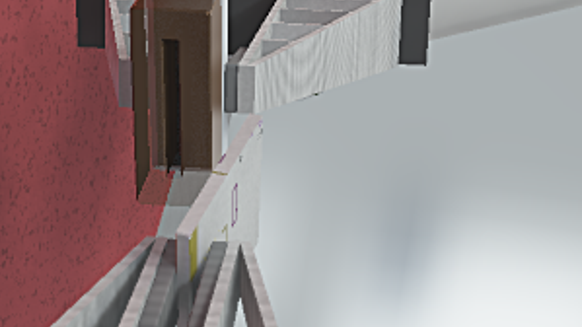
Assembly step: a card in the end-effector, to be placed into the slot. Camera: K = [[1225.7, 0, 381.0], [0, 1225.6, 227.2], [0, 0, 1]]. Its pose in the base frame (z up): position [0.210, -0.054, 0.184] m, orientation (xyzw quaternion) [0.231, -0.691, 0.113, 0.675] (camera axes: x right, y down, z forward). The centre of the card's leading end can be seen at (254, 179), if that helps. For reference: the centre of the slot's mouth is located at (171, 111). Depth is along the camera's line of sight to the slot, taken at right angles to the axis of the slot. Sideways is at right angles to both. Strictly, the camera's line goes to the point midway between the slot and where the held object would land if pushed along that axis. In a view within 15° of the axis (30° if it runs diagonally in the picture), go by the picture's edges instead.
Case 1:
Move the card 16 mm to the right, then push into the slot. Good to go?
Not yet. That move goes the wrong way. Tilt the card's rear end 8.3° to the right and 12.8° toward the viewer, pivoting on its leading end. Roll it 3.2° anticlockwise, as seen from its rear end. Move the card 16 mm to the left. Then slide it straight in.

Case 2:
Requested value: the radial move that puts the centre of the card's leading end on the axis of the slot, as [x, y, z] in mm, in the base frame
[4.6, -1.1, -15.2]

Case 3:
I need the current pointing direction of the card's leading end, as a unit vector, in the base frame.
[-0.43, -0.90, 0.08]

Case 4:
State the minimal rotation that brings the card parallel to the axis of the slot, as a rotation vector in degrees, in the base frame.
[10, -6, -10]

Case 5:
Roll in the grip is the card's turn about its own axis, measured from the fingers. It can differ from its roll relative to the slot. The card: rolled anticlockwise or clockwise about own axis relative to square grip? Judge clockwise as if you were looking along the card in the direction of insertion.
clockwise
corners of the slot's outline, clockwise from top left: (162, 40), (177, 41), (180, 179), (166, 178)
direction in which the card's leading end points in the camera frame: [0.22, -0.57, 0.79]
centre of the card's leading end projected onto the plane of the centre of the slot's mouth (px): (262, 146)
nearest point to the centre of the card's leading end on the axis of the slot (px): (157, 142)
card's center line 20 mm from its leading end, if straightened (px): (240, 236)
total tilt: 15.2°
